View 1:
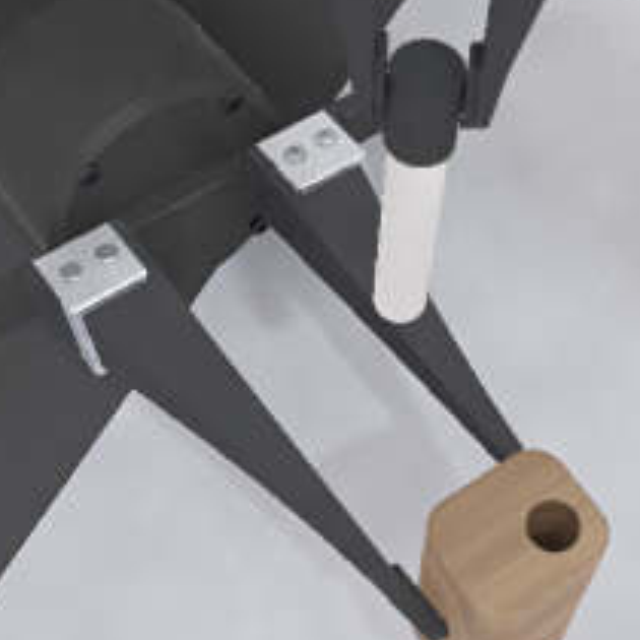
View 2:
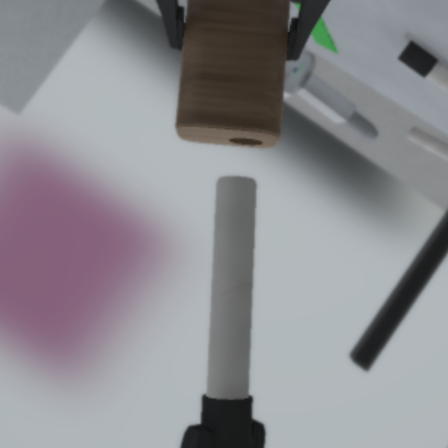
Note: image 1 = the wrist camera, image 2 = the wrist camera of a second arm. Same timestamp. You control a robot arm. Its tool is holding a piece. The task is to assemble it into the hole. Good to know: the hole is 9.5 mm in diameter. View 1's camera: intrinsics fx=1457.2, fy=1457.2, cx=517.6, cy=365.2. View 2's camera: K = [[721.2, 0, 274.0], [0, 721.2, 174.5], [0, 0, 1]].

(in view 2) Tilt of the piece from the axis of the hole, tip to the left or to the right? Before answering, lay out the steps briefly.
Tip at [236, 178]
50 mm back along its center line: [226, 426]
If it were straight, that would be at [216, 425]
The difference has a component of 10.3 px to the right
At about 5.01 px/mm, that's 10.3 / 5.01 = 2.1 mm
Its rear end leans asin(2.1 / 50) = 2° that way, so its tip points to the left
Answer: left
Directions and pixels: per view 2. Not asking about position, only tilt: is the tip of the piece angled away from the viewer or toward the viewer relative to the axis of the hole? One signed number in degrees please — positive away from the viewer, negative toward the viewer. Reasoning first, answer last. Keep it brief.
Tip at [236, 178]
50 mm back along its center line: [226, 426]
If it were straight, that would be at [216, 425]
The difference has a component of 0.7 px toward the viewer
At about 1.01 px/mm, that's 0.7 / 1.01 = 0.7 mm
Its rear end leans asin(0.7 / 50) = 1° that way, so its tip points away from the viewer
Answer: 1
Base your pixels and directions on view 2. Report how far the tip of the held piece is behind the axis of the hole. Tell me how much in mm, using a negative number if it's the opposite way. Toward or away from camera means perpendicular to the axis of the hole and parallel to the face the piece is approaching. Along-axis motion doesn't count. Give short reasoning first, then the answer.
View 2: tip at [236, 178], hole at [246, 141]
View 1: tip at [399, 302], hole at [553, 526]
Let g be the gap along the axis, d the offset away from view 2's camera, and s the offset to the right in view 2
s ≈ -1.5 mm
In view 2 it looks 7.9 mm out along the axis: 0.98 g + 0.19 d = 7.9
In view 1 it looks -37.0 mm across the axis (right is positive): 0.85 d + 0.52 s = -37.0
Solving: g = 16.3 mm, d = -42.6 mm
Answer: -42.6
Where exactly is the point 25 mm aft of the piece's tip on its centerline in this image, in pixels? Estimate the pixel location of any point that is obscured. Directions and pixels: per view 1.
[409, 216]
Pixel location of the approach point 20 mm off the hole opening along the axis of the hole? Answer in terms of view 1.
[570, 481]
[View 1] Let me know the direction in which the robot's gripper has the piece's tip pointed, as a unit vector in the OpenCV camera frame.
[-0.13, 0.48, 0.87]
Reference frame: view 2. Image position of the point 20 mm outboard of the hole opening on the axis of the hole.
[240, 214]
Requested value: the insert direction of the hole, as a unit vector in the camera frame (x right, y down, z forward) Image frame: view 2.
[0.07, -0.99, 0.15]
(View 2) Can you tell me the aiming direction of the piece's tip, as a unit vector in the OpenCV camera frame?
[0.03, -0.99, 0.16]
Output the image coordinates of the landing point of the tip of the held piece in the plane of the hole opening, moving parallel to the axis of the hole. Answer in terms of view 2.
[243, 103]
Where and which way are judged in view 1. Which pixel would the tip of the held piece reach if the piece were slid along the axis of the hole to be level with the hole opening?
[395, 347]
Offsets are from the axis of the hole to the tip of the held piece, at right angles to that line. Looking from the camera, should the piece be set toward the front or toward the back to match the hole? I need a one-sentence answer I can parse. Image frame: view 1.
It should be set toward the front.
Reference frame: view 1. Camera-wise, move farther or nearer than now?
Nearer
